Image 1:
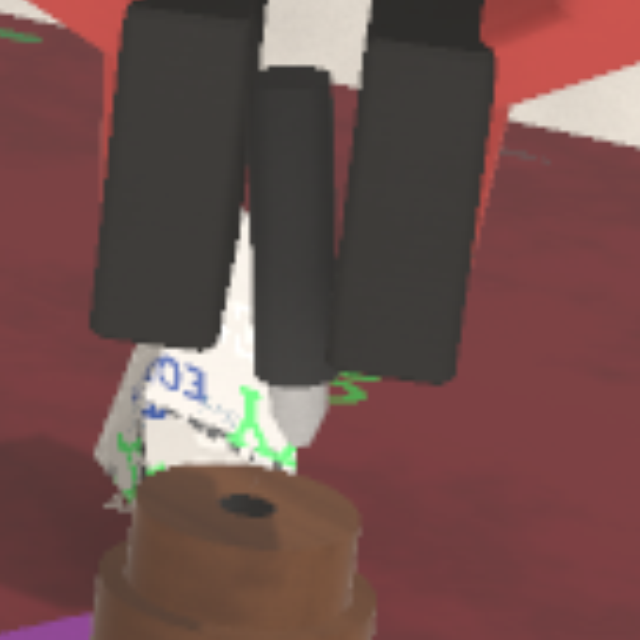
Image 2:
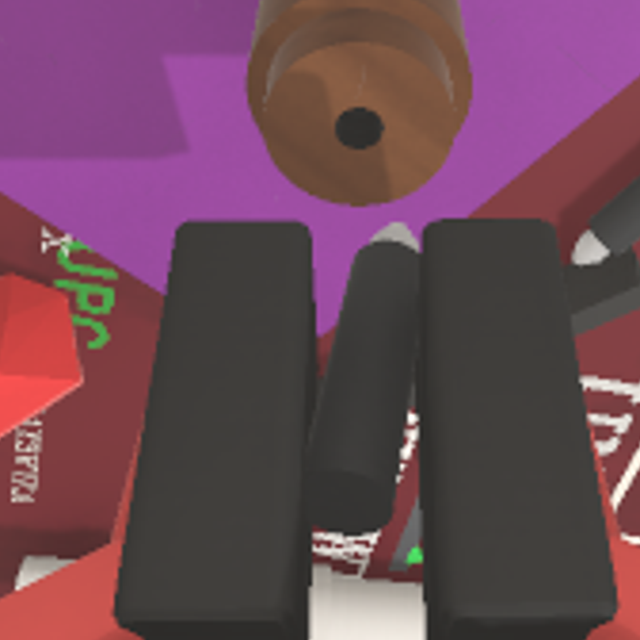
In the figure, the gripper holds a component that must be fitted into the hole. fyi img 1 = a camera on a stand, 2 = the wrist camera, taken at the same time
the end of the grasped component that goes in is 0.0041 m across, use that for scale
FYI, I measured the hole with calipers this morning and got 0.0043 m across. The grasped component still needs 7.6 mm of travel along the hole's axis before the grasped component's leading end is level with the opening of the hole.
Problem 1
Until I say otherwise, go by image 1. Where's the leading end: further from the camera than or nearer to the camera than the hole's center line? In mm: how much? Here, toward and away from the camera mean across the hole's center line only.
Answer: Nearer, 5.3 mm
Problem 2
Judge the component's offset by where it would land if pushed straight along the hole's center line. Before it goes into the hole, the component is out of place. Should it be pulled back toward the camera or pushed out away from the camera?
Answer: Pushed out
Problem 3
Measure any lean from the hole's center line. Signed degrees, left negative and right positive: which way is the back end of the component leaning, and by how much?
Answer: -8°
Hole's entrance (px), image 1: [247, 505]
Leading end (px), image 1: [299, 442]
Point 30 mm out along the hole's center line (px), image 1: [296, 126]
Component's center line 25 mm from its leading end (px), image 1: [290, 117]
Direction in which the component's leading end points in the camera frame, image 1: [0.06, 0.96, 0.28]
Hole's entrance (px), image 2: [359, 128]
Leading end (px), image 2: [398, 230]
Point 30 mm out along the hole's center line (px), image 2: [357, 383]
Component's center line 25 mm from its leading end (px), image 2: [351, 465]
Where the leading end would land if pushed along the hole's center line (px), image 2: [395, 177]
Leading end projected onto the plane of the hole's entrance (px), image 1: [286, 537]
